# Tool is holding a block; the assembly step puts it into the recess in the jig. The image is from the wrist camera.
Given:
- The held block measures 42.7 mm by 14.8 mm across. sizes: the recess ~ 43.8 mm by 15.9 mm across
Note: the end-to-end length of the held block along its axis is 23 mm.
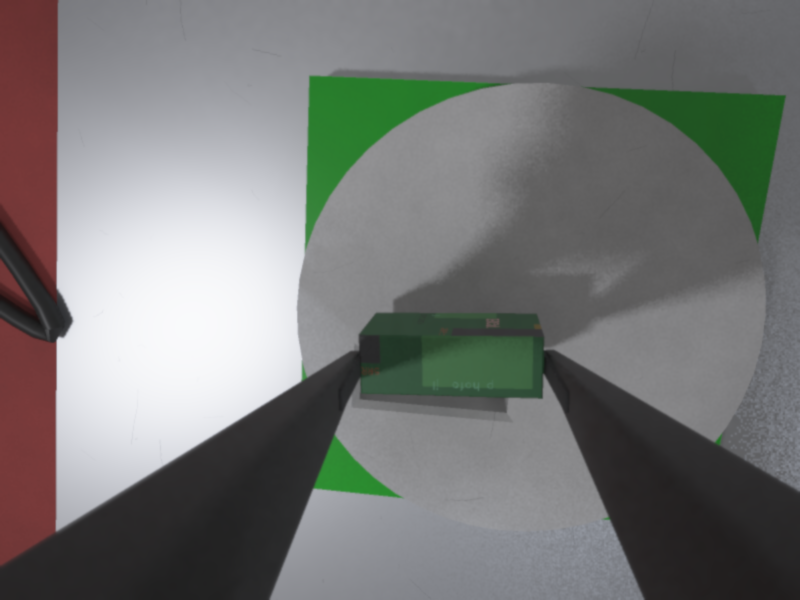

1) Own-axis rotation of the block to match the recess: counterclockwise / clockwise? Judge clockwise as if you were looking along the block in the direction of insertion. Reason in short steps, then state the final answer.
Across its leading end, its midline runs from (378, 338) to (534, 340)
Matched to the recess, that would run from (378, 331) to (533, 346)
So it's rolled about 5° counterclockwise
Answer: Clockwise

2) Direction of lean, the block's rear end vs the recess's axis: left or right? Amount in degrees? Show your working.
Leading end at (454, 339)
20 mm back along its center line: (450, 362)
If it were straight, that would be at (455, 361)
The difference has a component of 5.3 px left
At about 4.23 px/mm, that's 5.3 / 4.23 = 1.3 mm
Its rear end leans asin(1.3 / 20) = 4° that way, so its leading end points right
Answer: 4° left

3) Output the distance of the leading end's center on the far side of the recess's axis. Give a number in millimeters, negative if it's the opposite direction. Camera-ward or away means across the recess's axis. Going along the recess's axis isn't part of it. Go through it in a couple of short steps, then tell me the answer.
Leading end at (454, 339), recess at (434, 383)
Gap along the axis ≈ 8.5 mm
Pushed straight in, it lands at (454, 331)
Its miss has a component of 52.6 px towards the camera
Scale that way ≈ 3.34 px/mm
Offset = 52.6 / 3.34 = 15.7 mm
Answer: -15.7

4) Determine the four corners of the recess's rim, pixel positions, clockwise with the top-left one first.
(360, 350), (513, 363), (507, 415), (358, 401)

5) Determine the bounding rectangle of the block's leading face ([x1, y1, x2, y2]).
[377, 313, 534, 365]

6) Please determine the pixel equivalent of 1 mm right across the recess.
3.5

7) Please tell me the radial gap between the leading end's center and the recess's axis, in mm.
16.7
